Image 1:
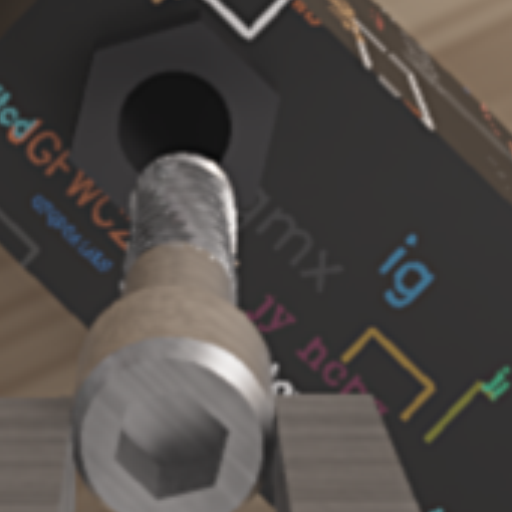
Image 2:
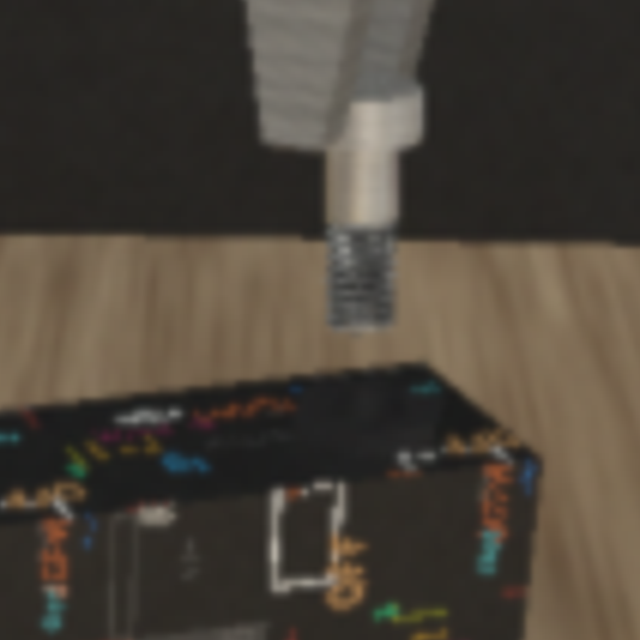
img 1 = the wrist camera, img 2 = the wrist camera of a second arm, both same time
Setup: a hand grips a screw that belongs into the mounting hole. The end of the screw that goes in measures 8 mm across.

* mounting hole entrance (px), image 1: (174, 128)
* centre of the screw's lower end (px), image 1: (183, 201)
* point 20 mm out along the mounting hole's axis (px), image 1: (176, 253)
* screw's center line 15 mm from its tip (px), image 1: (177, 327)
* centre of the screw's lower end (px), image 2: (360, 324)
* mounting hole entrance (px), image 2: (368, 405)
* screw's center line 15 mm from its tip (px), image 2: (362, 187)
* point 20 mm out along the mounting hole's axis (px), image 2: (381, 230)
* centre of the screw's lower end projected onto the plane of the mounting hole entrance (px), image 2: (354, 405)
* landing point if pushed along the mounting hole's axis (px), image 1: (181, 146)
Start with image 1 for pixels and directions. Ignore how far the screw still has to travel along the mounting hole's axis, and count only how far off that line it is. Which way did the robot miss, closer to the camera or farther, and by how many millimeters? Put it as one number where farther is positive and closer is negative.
+1.5 mm
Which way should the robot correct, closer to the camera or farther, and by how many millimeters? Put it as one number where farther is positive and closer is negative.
-1.5 mm
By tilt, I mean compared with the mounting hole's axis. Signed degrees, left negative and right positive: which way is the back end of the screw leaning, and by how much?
-2.4°
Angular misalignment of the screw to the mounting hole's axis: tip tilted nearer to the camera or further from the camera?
nearer
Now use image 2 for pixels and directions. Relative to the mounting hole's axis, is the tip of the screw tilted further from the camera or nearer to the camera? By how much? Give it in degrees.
nearer, 3.8°
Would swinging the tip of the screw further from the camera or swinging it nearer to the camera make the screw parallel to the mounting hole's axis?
further
